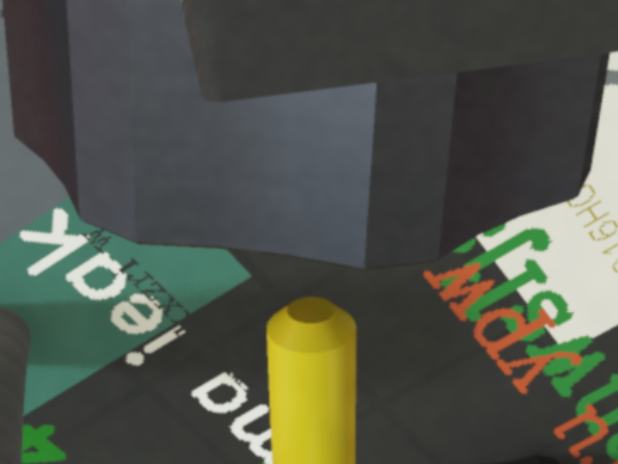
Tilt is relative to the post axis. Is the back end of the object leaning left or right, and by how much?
Right, 3°
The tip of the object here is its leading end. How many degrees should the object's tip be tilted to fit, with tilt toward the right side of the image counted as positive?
3°
